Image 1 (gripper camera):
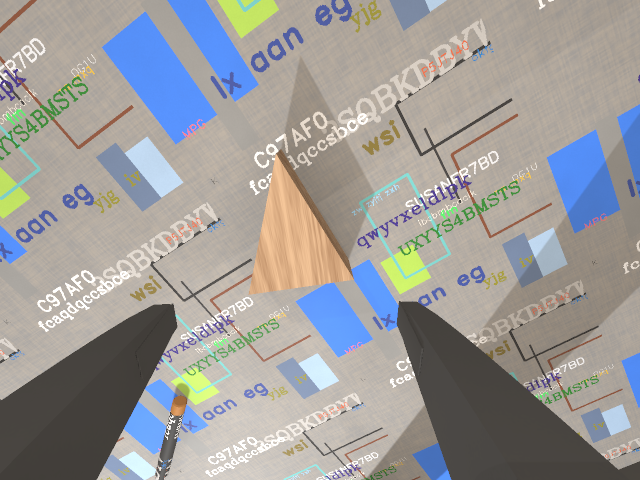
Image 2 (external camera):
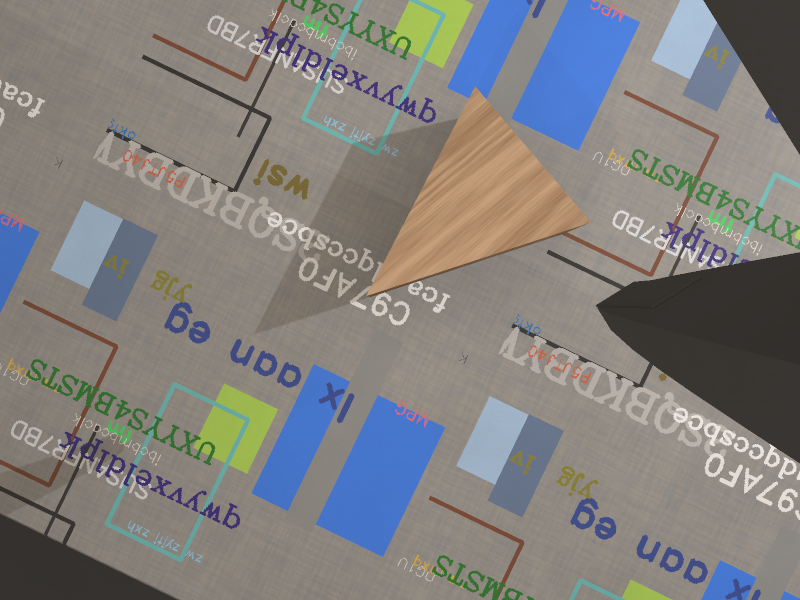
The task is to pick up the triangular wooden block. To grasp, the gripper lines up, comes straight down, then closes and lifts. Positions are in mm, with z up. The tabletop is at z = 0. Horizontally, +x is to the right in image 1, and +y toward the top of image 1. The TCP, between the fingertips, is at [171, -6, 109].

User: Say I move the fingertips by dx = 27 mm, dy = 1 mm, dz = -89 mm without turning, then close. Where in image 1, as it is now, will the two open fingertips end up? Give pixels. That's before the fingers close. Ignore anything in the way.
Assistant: [269, 237] and [404, 236]

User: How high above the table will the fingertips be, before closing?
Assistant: 20 mm

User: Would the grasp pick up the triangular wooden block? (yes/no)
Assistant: no
